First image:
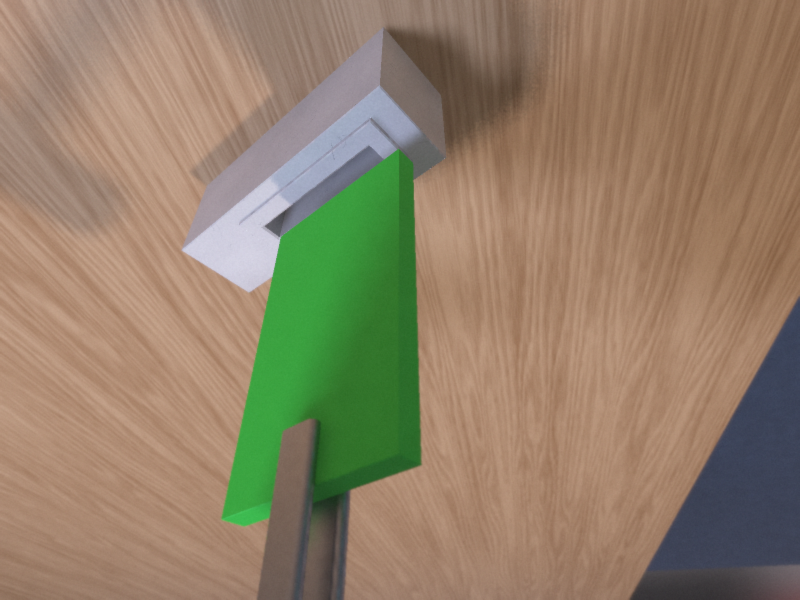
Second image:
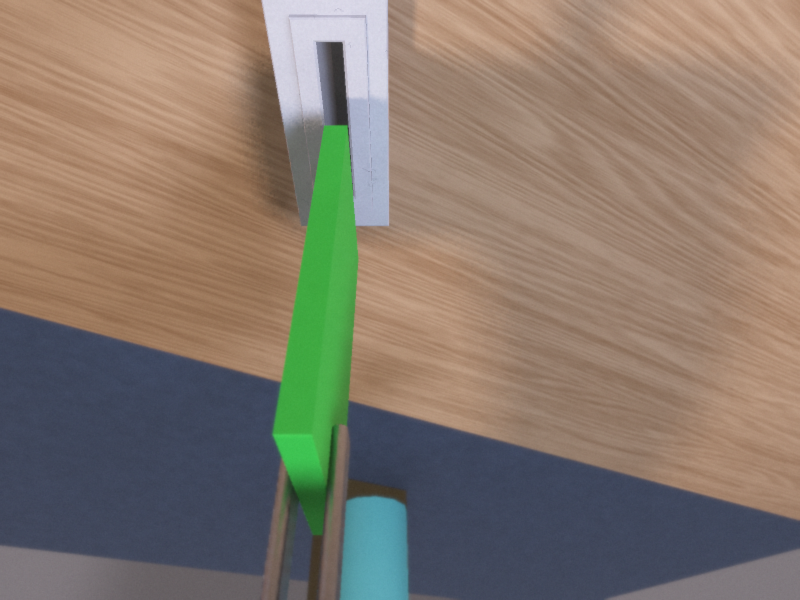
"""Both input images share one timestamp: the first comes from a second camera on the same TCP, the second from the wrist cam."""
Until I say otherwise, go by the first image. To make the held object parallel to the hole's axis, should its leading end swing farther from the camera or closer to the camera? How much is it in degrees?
0 deg
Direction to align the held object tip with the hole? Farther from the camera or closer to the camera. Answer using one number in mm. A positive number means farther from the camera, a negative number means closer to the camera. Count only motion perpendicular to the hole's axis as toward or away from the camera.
12.2
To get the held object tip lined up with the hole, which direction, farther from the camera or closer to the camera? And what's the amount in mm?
12.2 mm farther
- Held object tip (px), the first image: x=342, y=201
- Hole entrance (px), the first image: x=320, y=196
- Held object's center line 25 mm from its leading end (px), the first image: x=336, y=261
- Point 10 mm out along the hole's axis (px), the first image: x=317, y=216
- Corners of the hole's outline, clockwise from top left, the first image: x=263, y=227, x=369, y=146, x=384, y=161, x=279, y=238
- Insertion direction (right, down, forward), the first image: [0.01, -0.75, 0.66]
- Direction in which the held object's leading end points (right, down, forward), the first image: [0.00, -0.76, 0.65]
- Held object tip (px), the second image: x=343, y=200
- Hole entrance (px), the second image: x=336, y=129
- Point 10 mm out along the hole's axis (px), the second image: x=334, y=149
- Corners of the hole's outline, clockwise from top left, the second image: x=315, y=43, x=342, y=43, x=353, y=197, x=332, y=197
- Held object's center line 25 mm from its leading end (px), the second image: x=337, y=259
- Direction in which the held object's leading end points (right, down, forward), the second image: [0.00, -0.76, 0.65]
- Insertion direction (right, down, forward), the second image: [-0.01, -0.76, 0.65]
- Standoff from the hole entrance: 15.7 mm
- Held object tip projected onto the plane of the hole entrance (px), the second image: x=346, y=168
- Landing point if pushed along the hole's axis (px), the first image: x=346, y=170
